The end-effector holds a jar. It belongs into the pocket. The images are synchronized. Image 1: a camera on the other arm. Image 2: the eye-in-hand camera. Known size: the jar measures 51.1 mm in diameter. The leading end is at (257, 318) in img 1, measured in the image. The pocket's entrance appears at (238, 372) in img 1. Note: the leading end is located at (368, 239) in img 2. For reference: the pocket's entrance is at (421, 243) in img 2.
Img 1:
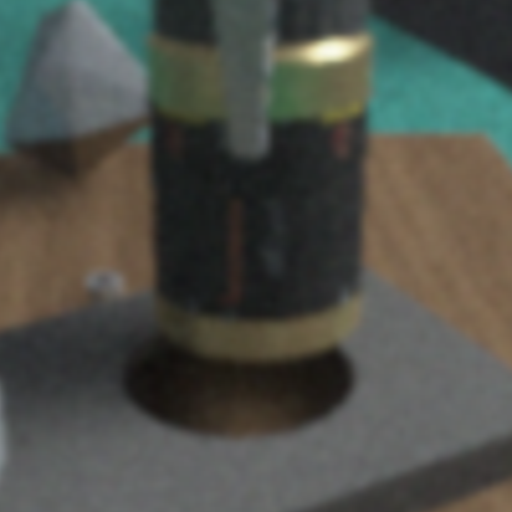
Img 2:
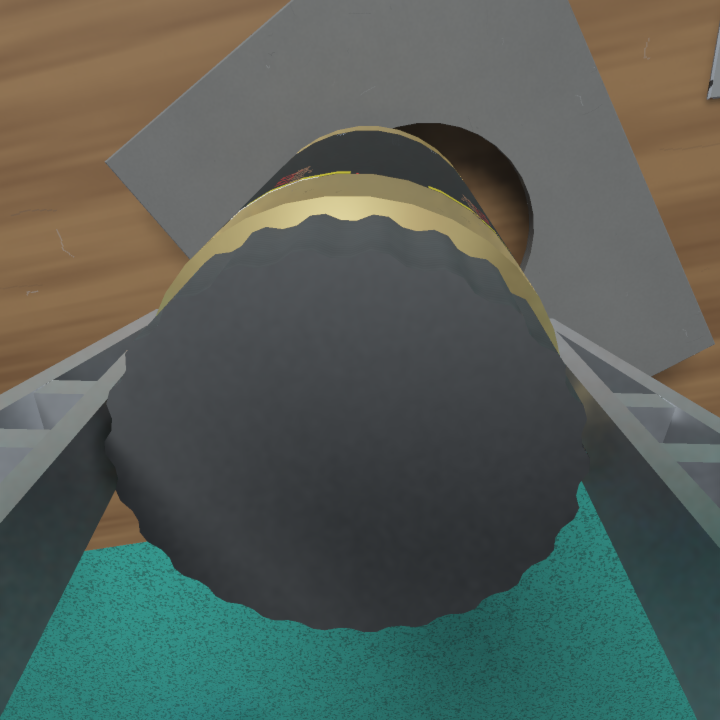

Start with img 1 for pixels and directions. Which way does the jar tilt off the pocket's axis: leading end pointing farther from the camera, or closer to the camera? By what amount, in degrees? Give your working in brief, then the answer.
If it were straight, the jar would be seen about 61° from end-on
It's seen about 64° from end-on
Its tail end leans 64 - 61 = 3° farther from the camera, so its leading end points closer to the camera
Answer: Closer, 3°
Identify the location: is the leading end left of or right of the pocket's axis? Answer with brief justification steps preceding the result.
Leading end at (257, 318), pocket at (238, 372)
Gap along the axis ≈ 7.6 mm
Pushed straight in, it lands at (257, 344)
Its miss has a component of 18.9 px right
Scale that way ≈ 4.03 px/mm
Offset = 18.9 / 4.03 = 4.7 mm
Answer: Right
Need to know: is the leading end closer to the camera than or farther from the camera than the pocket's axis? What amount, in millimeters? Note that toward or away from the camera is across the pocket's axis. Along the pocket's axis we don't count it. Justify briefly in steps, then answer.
Img 1: leading end at (257, 318), pocket at (238, 372)
Img 2: leading end at (368, 239), pocket at (421, 243)
Let g be the gap along the axis, d the offset away from img 1's camera, and s the offset to the right in img 1
s ≈ 4.7 mm
In img 1 it looks 13.5 mm out along the axis: 0.85 g + 0.52 d = 13.5
In img 2 it looks -11.5 mm across the axis (right is positive): -0.96 d + 0.29 s = -11.5
Solving: g = 7.7 mm, d = 13.4 mm
Answer: Farther, 13.4 mm
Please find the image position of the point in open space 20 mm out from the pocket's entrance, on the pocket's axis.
(238, 299)
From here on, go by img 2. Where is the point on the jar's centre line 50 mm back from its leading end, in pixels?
(358, 329)
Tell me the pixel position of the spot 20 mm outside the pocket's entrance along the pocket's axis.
(430, 269)
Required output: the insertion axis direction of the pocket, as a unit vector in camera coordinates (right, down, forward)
[0.00, -0.47, 0.88]
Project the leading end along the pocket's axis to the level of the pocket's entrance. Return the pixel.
(367, 230)
